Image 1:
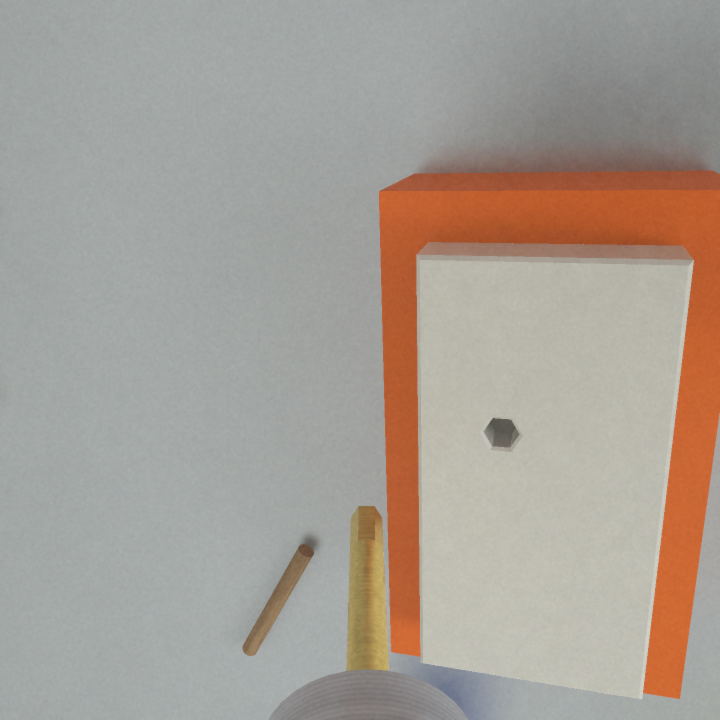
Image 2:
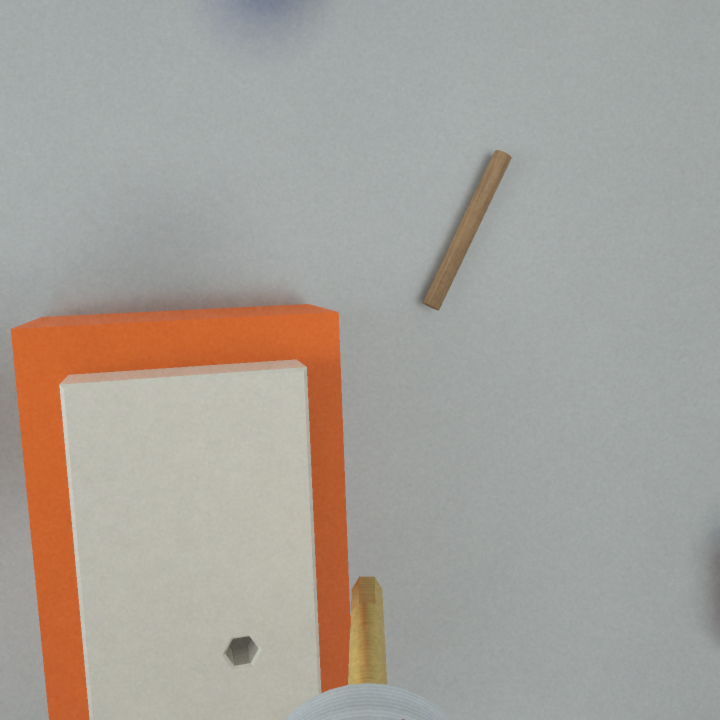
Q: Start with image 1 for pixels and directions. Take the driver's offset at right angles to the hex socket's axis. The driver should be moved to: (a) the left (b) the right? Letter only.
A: b

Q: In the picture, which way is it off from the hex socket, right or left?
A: left

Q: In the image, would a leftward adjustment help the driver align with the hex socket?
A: No

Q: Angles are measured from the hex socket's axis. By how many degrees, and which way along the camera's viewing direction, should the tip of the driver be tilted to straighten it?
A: 4° toward the camera

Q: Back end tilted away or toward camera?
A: toward

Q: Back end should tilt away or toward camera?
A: away

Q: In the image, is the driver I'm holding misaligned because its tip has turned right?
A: No

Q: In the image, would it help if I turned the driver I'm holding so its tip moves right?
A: Yes

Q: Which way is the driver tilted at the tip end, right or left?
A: Left

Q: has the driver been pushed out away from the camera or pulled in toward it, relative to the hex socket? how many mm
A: pushed out away from the camera, 17.8 mm

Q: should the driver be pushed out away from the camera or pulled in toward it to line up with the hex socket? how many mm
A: pulled in toward the camera, 17.8 mm
